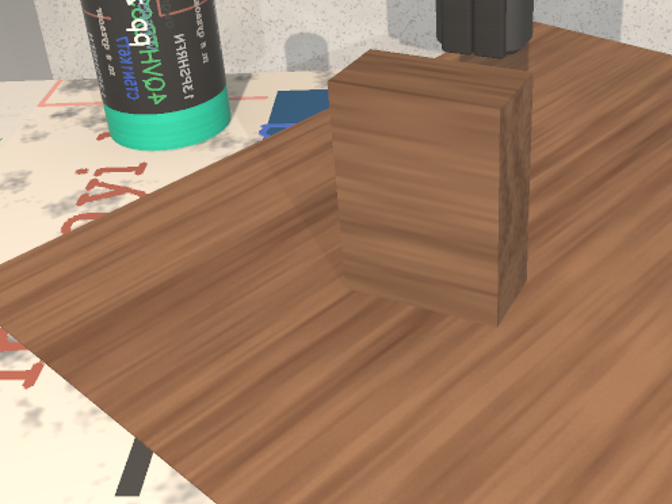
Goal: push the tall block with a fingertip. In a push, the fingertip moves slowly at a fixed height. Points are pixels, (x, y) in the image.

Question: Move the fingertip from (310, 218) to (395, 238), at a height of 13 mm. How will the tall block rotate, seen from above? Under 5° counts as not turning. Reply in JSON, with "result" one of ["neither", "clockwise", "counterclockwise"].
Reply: {"result": "neither"}
